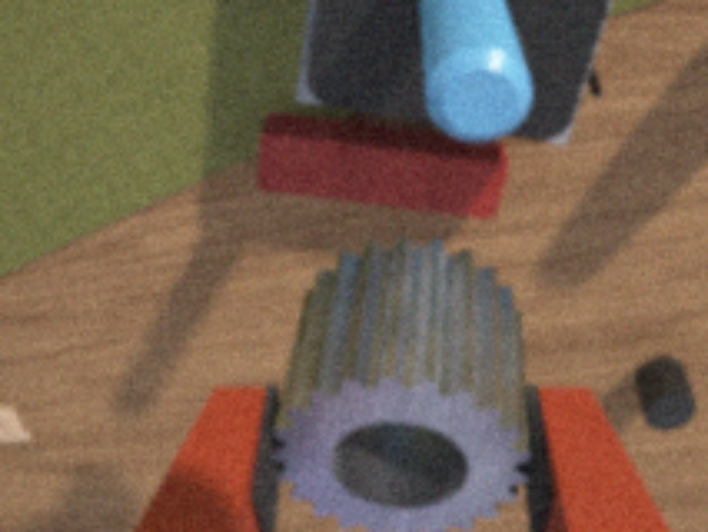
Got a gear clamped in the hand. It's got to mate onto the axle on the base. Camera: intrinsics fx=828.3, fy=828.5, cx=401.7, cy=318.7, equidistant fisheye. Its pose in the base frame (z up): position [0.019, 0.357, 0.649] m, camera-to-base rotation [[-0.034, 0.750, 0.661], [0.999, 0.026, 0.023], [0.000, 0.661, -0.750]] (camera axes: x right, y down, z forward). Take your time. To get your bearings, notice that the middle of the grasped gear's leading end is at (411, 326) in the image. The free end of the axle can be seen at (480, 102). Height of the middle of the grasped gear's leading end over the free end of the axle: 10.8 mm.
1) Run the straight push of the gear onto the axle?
Not yet. Swing the gear's tail end 4° to the right, pivoting on its leading end. Shift the gear 10.9 mm to the right and 26.5 mm toward the viewer. Then slide it straight on.
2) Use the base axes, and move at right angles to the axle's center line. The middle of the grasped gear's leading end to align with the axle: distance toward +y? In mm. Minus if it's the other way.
+7.5
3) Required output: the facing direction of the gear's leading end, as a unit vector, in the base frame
[0.00, 0.07, -1.00]
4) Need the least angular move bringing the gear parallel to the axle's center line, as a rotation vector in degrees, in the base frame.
[-4, 0, 0]
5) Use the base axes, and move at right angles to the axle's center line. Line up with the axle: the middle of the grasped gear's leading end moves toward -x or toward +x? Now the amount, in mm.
27.6 mm -x
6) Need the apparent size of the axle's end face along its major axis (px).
75
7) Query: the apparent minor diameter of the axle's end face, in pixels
66
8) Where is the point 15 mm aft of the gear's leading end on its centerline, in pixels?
(404, 409)
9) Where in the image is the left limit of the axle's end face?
(442, 105)
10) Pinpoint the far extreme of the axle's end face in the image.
(481, 135)
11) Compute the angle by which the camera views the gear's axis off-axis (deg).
42
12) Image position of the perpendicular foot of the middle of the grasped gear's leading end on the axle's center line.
(488, 145)
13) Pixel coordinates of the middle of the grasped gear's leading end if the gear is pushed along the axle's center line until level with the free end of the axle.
(410, 275)
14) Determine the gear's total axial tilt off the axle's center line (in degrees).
4
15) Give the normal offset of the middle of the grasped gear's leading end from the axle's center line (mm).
28.6
